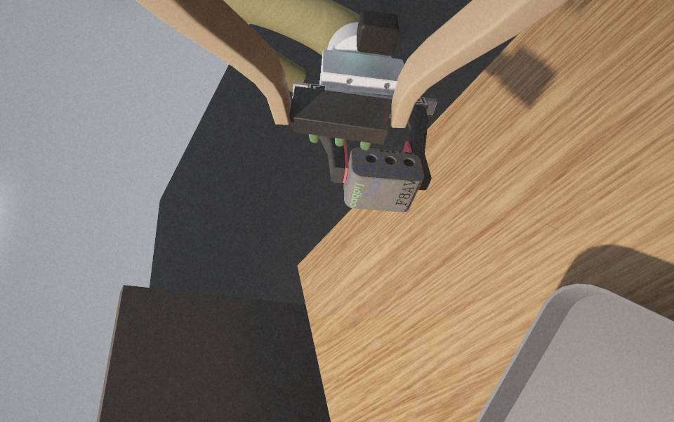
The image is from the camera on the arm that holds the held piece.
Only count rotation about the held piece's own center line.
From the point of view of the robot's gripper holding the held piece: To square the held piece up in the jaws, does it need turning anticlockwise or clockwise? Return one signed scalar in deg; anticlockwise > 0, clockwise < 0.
+6.9

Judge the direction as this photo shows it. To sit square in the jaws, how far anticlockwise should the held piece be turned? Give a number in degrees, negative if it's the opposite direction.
+6.9

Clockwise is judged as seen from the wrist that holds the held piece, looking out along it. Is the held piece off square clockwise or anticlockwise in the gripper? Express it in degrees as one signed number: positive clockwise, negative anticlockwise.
+6.9

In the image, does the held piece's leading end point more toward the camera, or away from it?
Away
